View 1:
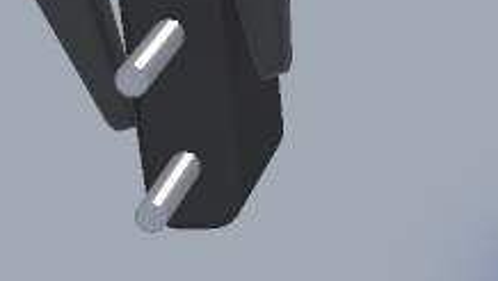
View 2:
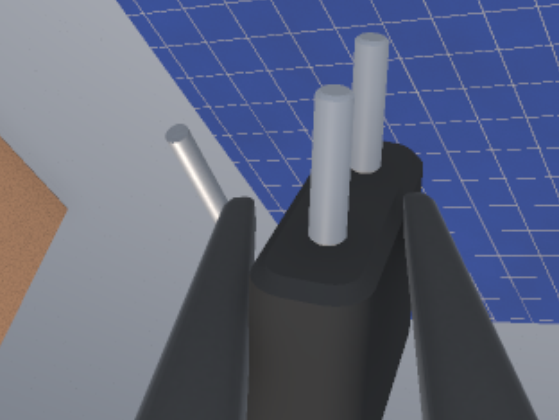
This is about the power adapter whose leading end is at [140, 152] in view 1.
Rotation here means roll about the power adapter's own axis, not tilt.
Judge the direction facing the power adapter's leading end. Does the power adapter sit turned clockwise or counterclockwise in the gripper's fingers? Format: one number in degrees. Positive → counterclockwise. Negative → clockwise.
-15

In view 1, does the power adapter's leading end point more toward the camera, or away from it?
Toward

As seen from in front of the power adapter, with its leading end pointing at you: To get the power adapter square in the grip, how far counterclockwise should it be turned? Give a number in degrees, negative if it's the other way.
15

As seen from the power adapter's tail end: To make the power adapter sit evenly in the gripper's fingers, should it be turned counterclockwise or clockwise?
Clockwise
